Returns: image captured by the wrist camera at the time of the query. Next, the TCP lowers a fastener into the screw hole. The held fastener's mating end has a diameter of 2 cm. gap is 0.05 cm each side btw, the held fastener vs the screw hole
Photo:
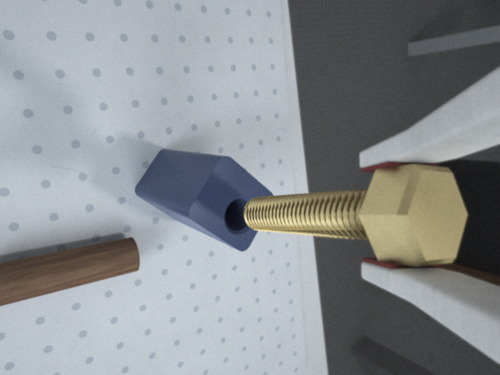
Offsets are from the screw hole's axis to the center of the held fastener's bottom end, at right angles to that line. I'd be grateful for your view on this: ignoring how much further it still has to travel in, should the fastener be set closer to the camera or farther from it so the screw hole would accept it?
farther
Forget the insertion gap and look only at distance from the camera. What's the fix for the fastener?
Move it away from the camera.
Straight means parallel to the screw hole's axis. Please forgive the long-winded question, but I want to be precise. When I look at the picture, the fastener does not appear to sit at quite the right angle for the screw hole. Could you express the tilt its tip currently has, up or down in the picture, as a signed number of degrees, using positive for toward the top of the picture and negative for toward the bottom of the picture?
-8°
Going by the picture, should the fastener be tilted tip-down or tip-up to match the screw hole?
tip-up
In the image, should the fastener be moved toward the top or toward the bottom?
Bottom
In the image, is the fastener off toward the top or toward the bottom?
Top
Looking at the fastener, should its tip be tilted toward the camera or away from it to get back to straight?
toward
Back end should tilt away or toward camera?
away
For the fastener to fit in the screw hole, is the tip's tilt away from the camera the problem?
Yes
